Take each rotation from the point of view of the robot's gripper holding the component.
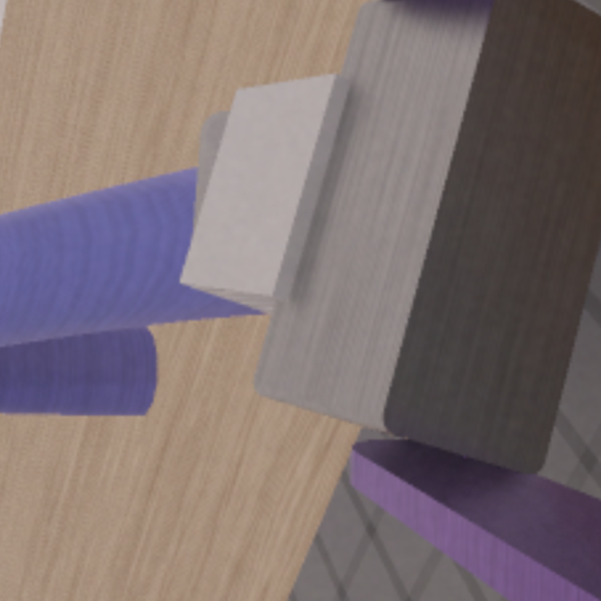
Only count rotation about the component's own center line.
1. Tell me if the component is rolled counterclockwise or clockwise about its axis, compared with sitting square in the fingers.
clockwise
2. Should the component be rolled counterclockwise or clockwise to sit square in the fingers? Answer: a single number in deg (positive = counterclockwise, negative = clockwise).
16.7
